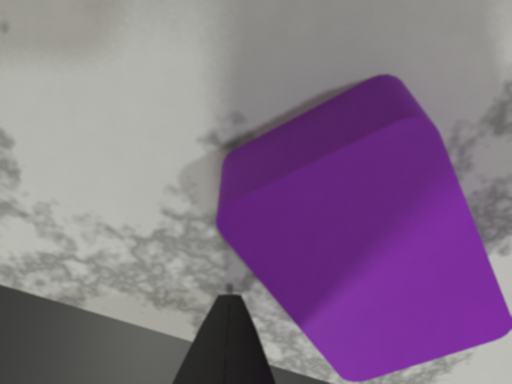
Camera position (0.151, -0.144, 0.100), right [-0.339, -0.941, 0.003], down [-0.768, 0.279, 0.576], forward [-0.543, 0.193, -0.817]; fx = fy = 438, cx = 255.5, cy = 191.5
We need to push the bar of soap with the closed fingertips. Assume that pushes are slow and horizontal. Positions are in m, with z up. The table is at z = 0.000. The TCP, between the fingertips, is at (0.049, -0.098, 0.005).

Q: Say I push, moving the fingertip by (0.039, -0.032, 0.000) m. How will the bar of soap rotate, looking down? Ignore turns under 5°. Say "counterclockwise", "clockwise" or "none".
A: clockwise

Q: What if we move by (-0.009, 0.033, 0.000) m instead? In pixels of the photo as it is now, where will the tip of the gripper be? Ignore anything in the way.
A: (151, 341)
